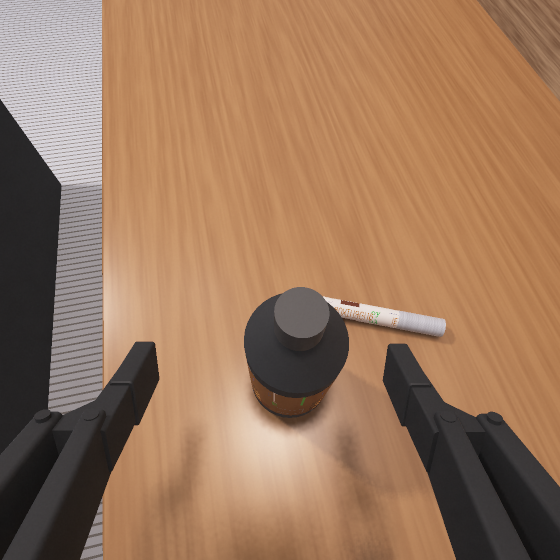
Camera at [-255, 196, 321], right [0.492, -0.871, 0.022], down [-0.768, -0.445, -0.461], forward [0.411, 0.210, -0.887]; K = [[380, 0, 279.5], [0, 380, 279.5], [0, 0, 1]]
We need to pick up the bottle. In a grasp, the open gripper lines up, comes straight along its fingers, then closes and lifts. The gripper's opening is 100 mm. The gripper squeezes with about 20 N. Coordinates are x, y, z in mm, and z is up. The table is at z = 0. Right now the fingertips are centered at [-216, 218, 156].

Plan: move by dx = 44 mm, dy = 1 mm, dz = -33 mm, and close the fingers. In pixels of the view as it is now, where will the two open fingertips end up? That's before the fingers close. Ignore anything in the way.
[220, 308] and [396, 310]

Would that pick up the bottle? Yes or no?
Yes

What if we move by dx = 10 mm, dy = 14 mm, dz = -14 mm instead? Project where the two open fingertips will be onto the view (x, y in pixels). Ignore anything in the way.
[156, 337] and [359, 339]

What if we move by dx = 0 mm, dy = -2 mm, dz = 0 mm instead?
[161, 363] and [389, 365]

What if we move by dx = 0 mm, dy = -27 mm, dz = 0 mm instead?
[208, 392] and [443, 393]

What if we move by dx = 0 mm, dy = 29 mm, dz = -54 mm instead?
[142, 362] and [314, 363]

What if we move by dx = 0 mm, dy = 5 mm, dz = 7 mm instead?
[143, 350] and [378, 352]

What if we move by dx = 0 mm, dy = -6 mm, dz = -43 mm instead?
[187, 388] and [373, 389]

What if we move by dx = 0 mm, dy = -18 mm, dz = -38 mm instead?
[205, 398] and [398, 399]

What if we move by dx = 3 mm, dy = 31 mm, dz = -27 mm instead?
[128, 340] and [319, 342]
